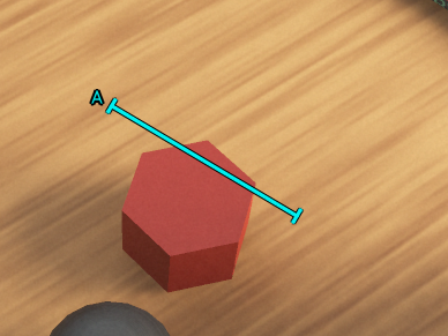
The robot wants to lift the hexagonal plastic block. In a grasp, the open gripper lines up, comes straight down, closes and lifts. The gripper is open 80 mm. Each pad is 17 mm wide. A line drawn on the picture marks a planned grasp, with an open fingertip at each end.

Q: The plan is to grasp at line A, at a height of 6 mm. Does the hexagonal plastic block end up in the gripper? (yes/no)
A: no
